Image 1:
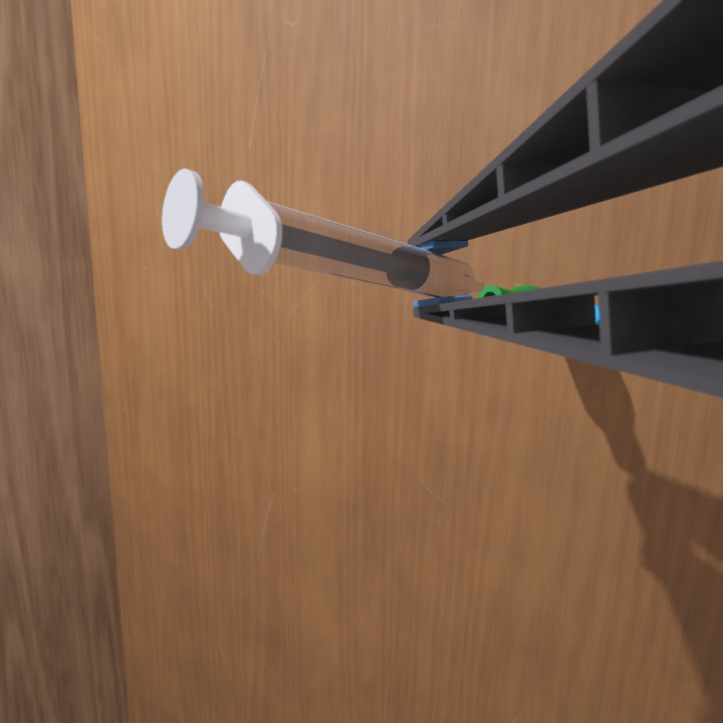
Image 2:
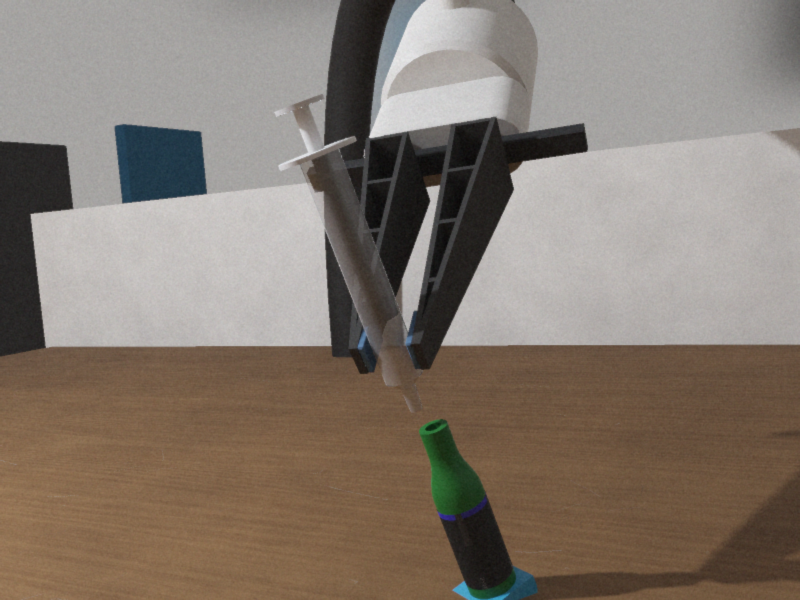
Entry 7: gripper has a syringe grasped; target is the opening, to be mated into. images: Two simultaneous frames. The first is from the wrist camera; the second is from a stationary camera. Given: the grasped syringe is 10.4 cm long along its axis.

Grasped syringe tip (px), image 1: (478, 286)
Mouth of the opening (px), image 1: (489, 299)
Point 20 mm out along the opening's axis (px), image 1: (454, 291)
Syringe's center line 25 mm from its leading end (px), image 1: (431, 274)
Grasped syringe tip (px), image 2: (416, 409)
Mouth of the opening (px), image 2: (433, 426)
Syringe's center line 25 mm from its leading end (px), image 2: (390, 341)
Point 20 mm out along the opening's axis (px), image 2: (412, 372)
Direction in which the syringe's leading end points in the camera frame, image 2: [0.34, 0.91, 0.24]
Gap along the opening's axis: 7.1 mm
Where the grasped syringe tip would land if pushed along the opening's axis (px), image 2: (423, 428)
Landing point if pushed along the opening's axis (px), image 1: (490, 289)

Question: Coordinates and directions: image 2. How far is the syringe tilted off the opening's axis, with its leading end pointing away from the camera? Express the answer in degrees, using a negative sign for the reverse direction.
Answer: 0

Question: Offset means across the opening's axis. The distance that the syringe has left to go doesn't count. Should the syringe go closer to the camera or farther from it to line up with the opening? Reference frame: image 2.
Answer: Closer

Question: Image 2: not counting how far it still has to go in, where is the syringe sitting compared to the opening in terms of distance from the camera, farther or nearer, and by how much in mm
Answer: farther, 1.6 mm
